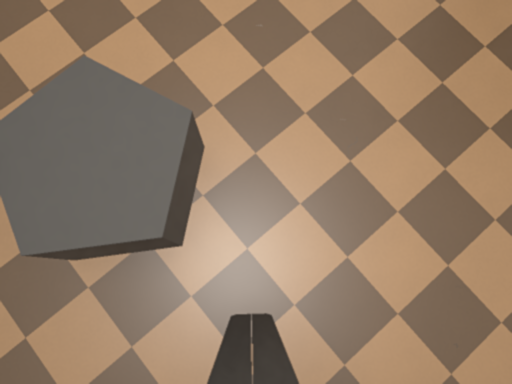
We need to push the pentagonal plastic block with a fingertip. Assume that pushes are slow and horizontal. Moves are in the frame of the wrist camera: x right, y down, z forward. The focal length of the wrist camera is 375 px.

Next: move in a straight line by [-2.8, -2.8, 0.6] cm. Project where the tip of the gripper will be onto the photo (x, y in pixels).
[141, 202]

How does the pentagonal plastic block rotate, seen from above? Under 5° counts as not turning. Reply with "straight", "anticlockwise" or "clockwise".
straight

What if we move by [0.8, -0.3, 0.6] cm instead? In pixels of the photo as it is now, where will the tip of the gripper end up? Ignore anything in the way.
[282, 303]
